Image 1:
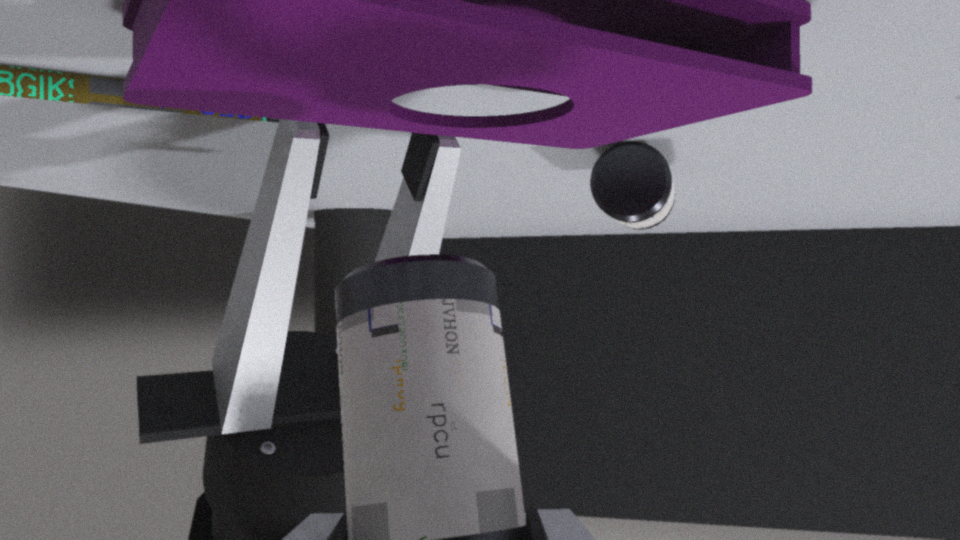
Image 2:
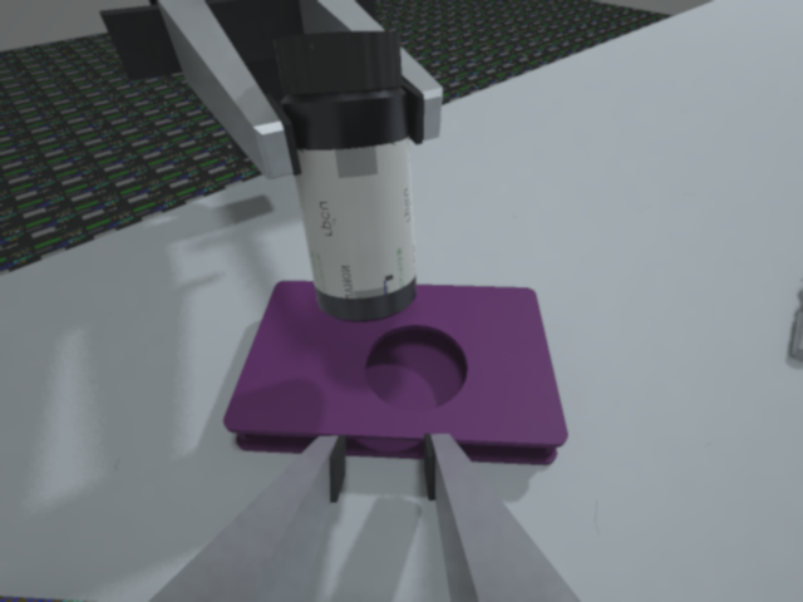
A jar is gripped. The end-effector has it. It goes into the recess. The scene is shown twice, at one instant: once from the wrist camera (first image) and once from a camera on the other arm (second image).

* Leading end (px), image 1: (415, 277)
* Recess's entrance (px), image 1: (480, 109)
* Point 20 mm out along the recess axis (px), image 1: (481, 198)
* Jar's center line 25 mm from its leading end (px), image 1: (425, 395)
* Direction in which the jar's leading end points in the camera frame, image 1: [-0.11, -0.95, 0.30]
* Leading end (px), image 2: (368, 299)
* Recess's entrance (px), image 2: (416, 364)
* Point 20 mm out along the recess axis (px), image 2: (416, 333)
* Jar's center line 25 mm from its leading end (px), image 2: (359, 229)
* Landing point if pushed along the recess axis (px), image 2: (375, 363)
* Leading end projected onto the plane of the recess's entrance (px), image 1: (413, 100)

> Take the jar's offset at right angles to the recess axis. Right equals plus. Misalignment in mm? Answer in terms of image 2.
-17 mm

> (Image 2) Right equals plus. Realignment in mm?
17 mm

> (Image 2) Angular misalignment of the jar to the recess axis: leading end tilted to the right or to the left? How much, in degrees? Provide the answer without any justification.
1.8° right

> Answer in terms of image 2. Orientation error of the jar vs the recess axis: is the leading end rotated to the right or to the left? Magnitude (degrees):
1.8° right

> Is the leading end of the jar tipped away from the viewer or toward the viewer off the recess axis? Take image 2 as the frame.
Toward

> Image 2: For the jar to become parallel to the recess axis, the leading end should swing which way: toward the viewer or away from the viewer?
Away

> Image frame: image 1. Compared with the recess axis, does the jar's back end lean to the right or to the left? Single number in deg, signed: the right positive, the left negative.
5.1

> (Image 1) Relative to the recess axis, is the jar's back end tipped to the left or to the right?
Right

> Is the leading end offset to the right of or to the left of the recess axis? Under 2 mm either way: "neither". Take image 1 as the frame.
Left
